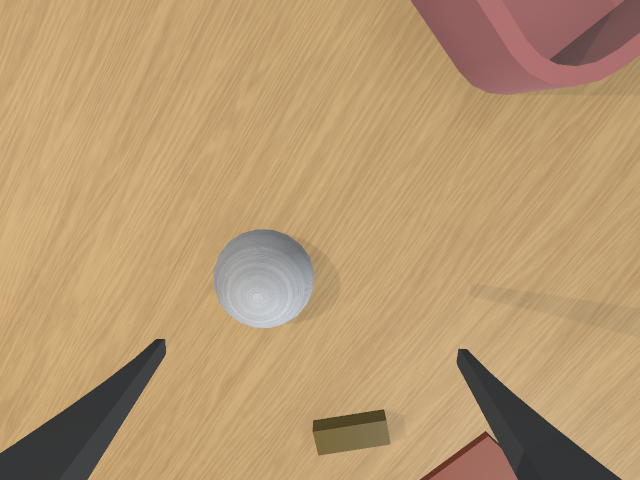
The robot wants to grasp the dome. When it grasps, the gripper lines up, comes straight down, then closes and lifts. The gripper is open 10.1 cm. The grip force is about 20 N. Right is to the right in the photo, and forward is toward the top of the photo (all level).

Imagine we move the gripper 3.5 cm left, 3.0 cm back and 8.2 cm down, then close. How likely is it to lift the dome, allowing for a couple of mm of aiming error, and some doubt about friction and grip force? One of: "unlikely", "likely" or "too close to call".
unlikely

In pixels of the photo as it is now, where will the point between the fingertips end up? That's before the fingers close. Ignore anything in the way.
[252, 318]

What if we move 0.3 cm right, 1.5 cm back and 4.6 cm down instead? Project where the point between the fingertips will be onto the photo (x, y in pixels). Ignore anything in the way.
[321, 324]

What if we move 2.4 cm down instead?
[313, 318]

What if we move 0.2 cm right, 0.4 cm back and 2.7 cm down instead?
[317, 324]

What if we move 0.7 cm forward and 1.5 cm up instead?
[311, 357]

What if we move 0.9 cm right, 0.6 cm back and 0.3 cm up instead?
[337, 369]

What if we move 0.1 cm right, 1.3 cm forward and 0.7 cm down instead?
[314, 307]

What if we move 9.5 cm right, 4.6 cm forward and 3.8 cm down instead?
[548, 199]

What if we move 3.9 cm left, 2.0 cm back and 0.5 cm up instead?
[200, 410]
